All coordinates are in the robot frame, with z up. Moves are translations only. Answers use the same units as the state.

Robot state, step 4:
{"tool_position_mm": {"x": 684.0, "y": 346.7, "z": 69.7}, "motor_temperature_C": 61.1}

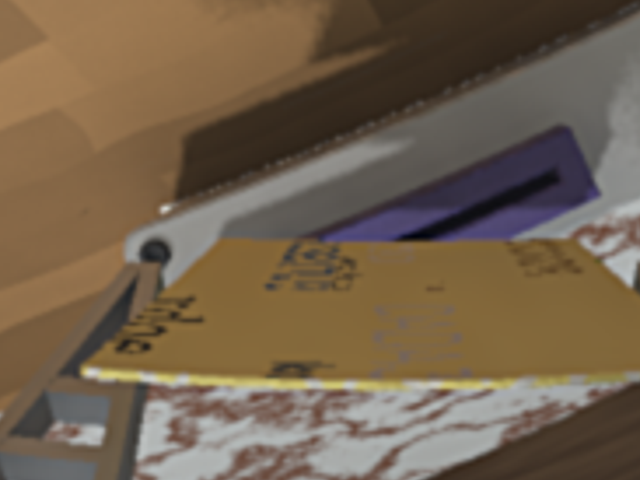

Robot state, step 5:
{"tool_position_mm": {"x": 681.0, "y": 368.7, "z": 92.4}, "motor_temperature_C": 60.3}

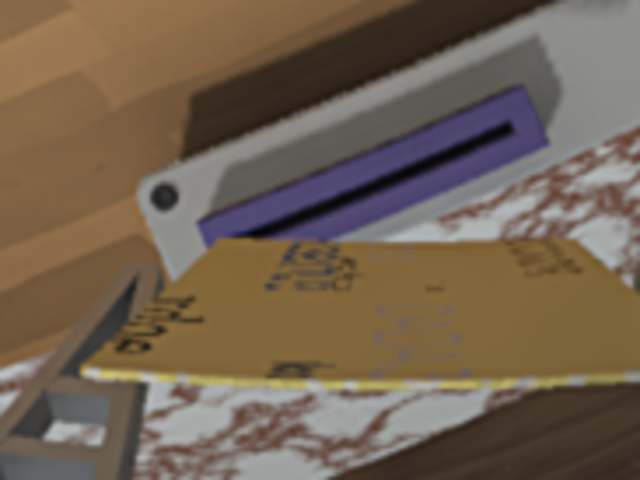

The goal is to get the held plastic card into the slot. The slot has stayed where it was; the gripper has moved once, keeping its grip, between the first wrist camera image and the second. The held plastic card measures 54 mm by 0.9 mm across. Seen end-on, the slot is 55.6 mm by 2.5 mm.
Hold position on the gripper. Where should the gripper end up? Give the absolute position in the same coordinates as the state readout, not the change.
{"x": 681.0, "y": 368.7, "z": 92.4}
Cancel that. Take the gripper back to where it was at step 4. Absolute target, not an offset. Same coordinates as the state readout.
{"x": 684.0, "y": 346.7, "z": 69.7}
